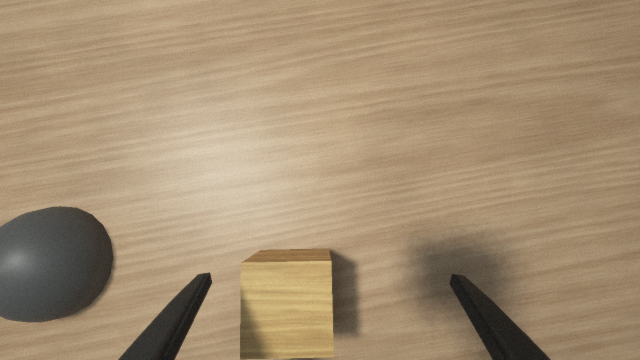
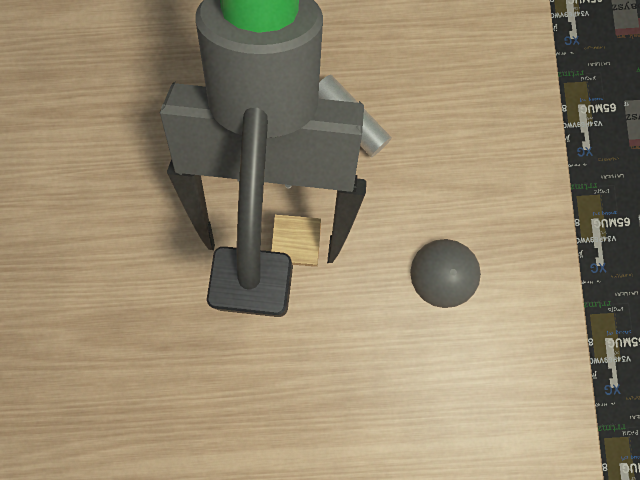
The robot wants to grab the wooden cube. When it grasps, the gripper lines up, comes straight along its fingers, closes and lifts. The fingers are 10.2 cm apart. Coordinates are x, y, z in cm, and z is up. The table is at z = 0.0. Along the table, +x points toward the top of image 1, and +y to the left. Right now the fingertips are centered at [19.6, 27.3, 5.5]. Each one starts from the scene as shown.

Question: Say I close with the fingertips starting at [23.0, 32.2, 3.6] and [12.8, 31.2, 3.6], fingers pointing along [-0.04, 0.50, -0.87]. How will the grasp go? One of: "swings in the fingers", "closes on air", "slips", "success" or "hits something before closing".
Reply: success

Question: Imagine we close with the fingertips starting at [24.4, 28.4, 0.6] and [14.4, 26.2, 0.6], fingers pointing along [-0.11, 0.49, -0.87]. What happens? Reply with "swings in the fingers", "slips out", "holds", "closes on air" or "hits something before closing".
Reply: slips out

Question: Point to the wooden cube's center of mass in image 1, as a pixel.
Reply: [291, 295]

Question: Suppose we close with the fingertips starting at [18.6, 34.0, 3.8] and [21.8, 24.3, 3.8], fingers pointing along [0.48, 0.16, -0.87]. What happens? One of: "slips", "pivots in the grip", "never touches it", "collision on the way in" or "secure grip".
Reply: slips

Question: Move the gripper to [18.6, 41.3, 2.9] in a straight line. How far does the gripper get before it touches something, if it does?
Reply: About 6.1 cm
